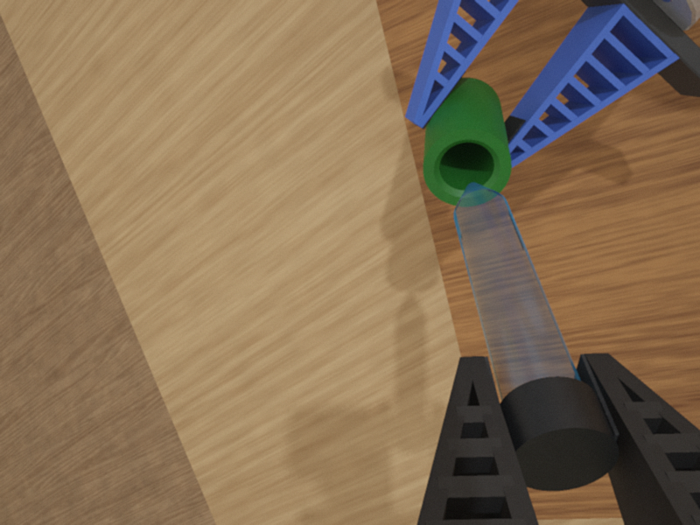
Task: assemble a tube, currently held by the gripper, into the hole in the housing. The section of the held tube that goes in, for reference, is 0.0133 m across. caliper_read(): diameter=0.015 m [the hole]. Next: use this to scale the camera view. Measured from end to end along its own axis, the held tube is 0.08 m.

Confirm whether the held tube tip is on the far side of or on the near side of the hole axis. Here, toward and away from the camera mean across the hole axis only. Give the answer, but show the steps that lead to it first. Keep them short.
Tip at x=472, y=188, hole at x=466, y=169
Gap along the axis ≈ 13.5 mm
Pushed straight in, it lands at x=471, y=163
Its miss has a component of 5.6 px to the near side
Scale that way ≈ 3.24 px/mm
Offset = 5.6 / 3.24 = 1.7 mm
Final answer: near side

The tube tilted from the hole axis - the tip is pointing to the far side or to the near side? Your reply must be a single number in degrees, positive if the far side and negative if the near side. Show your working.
Tip at x=472, y=188
50 mm back along its center line: x=517, y=321
If it were straight, that would be at x=481, y=320
The difference has a component of 4.5 px to the far side
At about 3.91 px/mm, that's 4.5 / 3.91 = 1.2 mm
Its tail end leans asin(1.2 / 50) = 1° that way, so its tip points to the near side
Final answer: -1

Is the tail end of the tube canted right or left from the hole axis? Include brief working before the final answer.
Tip at x=472, y=188
50 mm back along its center line: x=517, y=321
If it were straight, that would be at x=481, y=320
The difference has a component of 35.4 px right
At about 5.43 px/mm, that's 35.4 / 5.43 = 6.5 mm
Its tail end leans asin(6.5 / 50) = 7° that way, so its tip points left
Final answer: right
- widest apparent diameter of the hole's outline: 55 px
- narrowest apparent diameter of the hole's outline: 48 px
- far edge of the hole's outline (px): x=468, y=193
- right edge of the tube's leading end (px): x=479, y=187
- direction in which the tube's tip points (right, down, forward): [0.00, -0.61, 0.80]
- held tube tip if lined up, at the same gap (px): x=468, y=194
